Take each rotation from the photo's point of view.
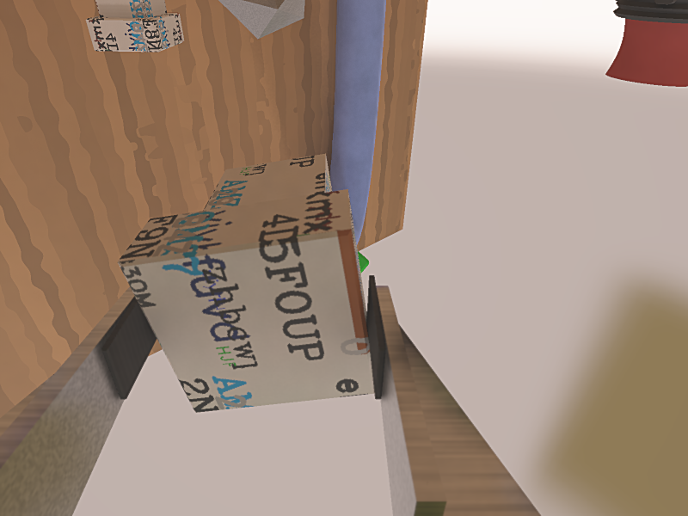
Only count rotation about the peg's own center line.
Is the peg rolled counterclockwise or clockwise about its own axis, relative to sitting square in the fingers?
Counterclockwise
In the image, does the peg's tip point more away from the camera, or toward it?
Away
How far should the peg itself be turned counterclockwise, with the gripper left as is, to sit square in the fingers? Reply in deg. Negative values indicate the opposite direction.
-9
